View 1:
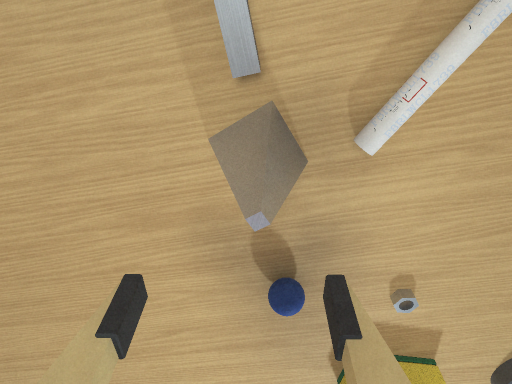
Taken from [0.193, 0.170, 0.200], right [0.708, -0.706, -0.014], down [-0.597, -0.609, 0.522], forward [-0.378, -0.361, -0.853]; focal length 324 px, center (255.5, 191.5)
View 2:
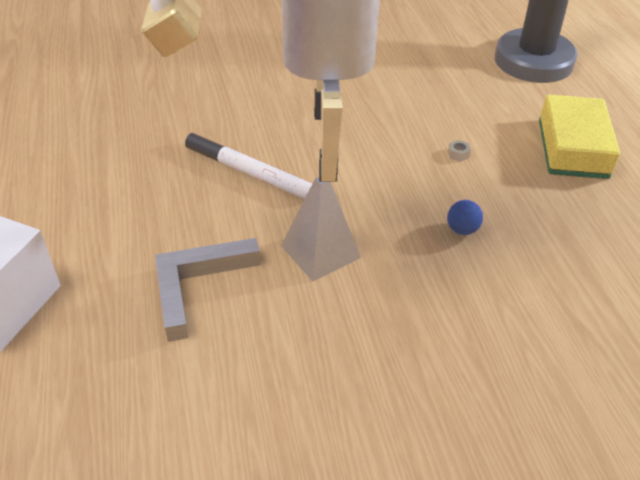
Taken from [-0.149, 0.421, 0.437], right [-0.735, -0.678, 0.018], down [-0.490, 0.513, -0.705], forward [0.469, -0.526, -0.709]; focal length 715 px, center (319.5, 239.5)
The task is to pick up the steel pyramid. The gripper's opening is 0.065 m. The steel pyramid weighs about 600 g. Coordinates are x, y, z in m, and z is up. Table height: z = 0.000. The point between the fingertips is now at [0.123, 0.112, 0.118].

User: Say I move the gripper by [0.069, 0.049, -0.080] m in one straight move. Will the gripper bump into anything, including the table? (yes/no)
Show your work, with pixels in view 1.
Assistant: Path of the gripper's tip: [234, 285] to [272, 13]
Height above the table: 0.118 m to 0.038 m
Nothing is in the way.
Answer: no

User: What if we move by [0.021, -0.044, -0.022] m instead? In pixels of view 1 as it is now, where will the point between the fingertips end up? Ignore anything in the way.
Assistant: [340, 274]

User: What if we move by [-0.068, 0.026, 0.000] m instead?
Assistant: [76, 334]
